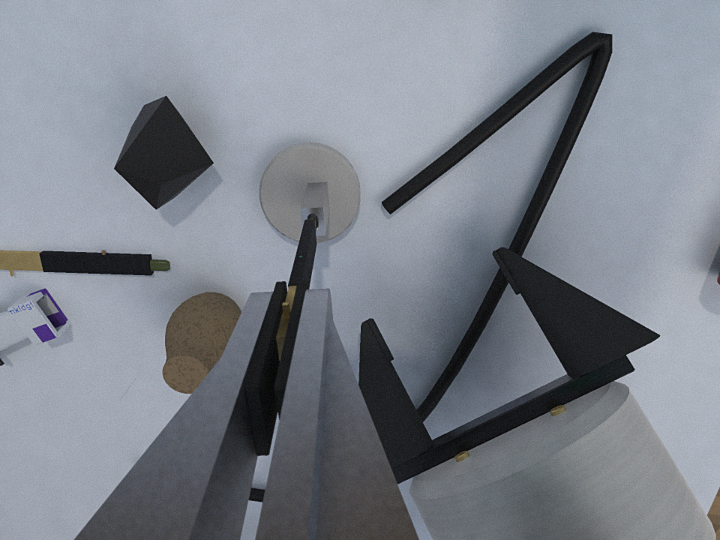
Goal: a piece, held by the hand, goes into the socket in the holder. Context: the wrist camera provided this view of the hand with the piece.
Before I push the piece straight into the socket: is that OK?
Yes. It's lined up and straight, so push it straight in.
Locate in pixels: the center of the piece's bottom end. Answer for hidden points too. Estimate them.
(312, 223)
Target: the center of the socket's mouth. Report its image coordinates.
(312, 222)
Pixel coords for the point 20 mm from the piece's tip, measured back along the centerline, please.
(307, 248)
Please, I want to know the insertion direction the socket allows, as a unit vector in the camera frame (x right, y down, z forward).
[0.00, -0.42, 0.91]
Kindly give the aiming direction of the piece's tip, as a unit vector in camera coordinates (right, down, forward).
[0.00, -0.42, 0.91]
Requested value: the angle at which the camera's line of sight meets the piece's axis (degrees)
20
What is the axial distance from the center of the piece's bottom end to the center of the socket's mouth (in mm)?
1.5
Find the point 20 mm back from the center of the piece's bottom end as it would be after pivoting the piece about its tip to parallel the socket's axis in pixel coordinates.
(307, 248)
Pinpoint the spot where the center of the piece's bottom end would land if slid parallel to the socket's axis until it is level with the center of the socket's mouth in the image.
(312, 222)
